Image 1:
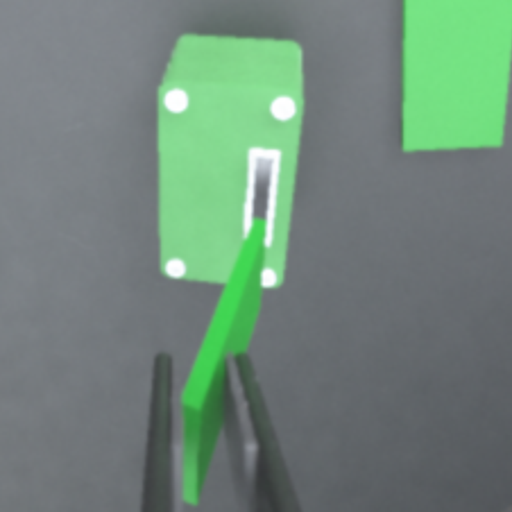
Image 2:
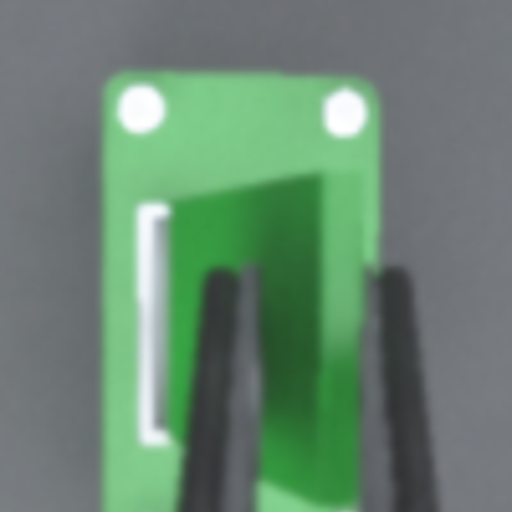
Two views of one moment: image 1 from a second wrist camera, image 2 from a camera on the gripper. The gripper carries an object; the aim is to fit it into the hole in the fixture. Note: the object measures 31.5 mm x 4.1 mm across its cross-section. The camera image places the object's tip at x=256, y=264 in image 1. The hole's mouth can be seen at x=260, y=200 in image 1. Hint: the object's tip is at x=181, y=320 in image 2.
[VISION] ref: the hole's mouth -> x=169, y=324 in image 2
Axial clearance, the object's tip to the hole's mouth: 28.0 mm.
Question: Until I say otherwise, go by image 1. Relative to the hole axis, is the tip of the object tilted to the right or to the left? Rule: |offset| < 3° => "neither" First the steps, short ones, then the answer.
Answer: Tip at x=256, y=264
50 mm back along its center line: x=203, y=414
If it were straight, that would be at x=247, y=425
The difference has a component of 44.3 px to the left
At about 4.74 px/mm, that's 44.3 / 4.74 = 9.3 mm
Its rear end leans asin(9.3 / 50) = 11° that way, so its tip points to the right
Final answer: Right
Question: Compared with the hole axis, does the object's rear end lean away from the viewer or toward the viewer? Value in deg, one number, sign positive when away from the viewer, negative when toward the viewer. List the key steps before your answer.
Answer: If it were straight, the object would be seen about 42° from end-on
It's seen about 42° from end-on
Its rear end leans 42 - 42 = 0°
Final answer: 0
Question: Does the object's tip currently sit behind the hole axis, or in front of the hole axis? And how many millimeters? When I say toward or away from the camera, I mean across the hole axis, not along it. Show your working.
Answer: Tip at x=256, y=264, hole at x=260, y=200
Gap along the axis ≈ 28.0 mm
Pushed straight in, it lands at x=260, y=203
Its miss has a component of 2.4 px away from the viewer
Scale that way ≈ 2.57 px/mm
Offset = 2.4 / 2.57 = 0.9 mm
Final answer: Behind, 0.9 mm
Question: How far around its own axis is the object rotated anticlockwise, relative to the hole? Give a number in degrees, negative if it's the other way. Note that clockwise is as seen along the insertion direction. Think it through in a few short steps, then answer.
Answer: Across its tip, its midline runs from x=249, y=262 to x=264, y=266
Matched to the hole, that would run from x=249, y=262 to x=264, y=266
So it's rolled about 0°
Final answer: 0
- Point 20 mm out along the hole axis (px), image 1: x=258, y=242
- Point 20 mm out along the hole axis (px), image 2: x=177, y=326
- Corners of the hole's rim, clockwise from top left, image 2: x=150, y=214, x=187, y=214, x=187, y=432, x=150, y=433
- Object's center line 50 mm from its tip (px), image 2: x=306, y=335
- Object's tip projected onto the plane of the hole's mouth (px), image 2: x=169, y=317
